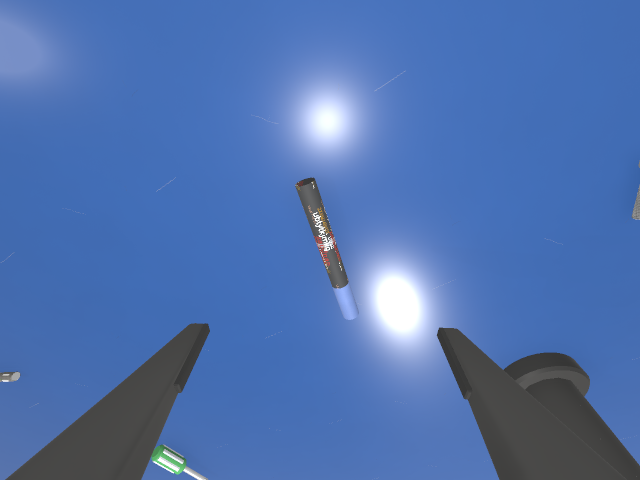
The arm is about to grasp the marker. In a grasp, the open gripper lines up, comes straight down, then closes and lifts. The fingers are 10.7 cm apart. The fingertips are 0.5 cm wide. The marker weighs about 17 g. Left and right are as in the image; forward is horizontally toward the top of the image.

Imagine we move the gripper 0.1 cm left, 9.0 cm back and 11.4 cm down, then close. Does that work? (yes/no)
yes

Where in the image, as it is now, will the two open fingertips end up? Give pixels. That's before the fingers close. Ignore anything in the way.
(267, 304) and (377, 306)

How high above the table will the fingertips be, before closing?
0.7 cm
